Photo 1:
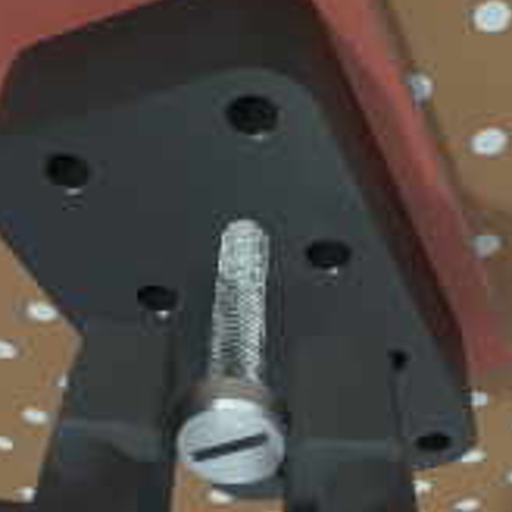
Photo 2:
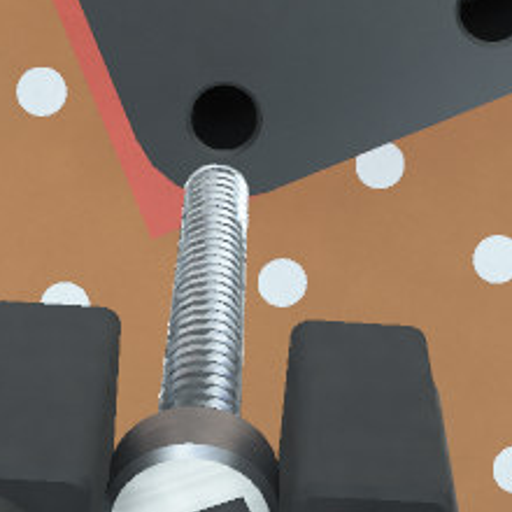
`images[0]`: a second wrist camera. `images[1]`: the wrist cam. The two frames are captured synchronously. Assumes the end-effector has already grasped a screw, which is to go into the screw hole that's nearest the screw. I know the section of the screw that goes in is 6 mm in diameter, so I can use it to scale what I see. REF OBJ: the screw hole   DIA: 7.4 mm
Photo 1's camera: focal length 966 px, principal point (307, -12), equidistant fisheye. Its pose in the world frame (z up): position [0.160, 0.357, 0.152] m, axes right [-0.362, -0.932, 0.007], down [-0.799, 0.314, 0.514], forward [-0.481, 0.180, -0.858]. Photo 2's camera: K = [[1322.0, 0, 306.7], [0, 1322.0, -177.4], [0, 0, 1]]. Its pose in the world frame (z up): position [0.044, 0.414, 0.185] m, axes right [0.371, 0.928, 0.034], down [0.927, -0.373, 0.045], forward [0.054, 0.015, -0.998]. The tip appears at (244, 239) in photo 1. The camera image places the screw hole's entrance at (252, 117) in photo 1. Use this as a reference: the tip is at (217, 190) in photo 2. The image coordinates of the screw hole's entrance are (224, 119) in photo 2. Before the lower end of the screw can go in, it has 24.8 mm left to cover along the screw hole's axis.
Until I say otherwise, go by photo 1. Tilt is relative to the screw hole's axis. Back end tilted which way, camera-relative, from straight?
Toward the camera.

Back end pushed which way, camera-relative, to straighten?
Away from the camera.

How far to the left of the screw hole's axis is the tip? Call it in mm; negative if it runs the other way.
+0.1

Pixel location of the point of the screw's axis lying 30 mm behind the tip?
(234, 390)

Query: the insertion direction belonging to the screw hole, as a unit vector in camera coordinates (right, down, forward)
[-0.01, -0.51, 0.86]

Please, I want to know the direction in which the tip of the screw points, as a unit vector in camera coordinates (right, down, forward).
[-0.02, -0.29, 0.96]

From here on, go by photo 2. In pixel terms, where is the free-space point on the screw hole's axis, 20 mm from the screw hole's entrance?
(218, 175)

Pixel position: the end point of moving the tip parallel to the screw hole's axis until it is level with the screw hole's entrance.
(224, 117)

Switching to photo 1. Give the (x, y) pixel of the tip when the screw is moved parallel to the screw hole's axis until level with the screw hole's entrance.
(251, 118)

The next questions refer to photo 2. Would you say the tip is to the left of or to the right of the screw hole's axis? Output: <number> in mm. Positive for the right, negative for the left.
+0.1

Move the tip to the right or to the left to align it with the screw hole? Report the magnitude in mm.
Left, 0.1 mm
